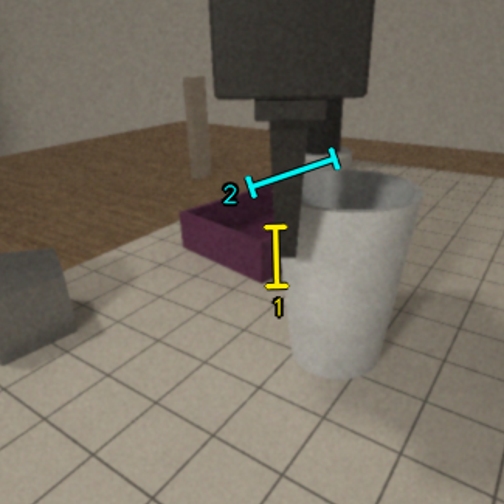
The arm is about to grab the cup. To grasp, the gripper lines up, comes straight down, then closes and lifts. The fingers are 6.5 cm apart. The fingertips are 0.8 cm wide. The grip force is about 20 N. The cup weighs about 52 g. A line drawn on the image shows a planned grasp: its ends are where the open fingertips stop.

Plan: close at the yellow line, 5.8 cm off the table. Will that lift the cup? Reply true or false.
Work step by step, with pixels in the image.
Open fingertips: (277, 286) and (275, 227)
Way in: clear.
The fingers overlap it by 3.2 cm from their tips.
They meet a corner or a slope.
That's too steep for friction to hold.
Answer: false
